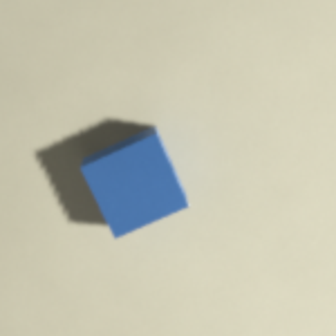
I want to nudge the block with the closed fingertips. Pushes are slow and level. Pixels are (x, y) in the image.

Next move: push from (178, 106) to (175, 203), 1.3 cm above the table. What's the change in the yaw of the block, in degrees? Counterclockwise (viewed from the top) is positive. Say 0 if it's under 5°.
-19
